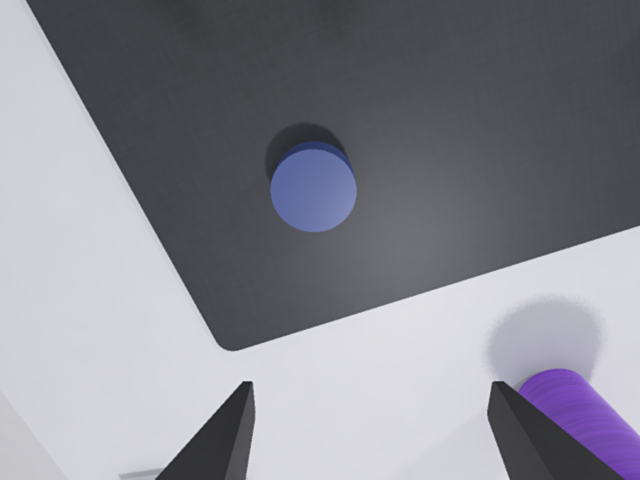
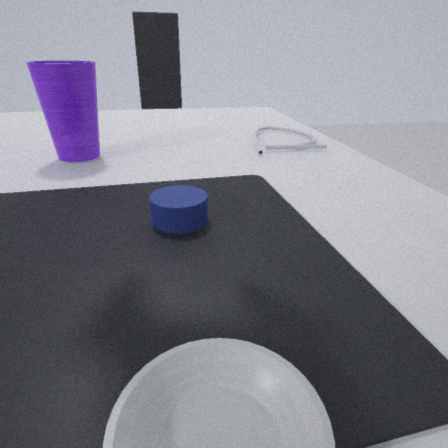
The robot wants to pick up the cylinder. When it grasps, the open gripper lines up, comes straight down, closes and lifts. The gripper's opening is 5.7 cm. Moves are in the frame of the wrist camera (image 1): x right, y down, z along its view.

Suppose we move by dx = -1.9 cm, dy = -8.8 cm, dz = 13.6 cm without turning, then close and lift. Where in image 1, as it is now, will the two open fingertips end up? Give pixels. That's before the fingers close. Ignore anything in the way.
[255, 148] and [360, 146]

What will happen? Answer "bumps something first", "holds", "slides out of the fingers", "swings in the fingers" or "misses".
slides out of the fingers
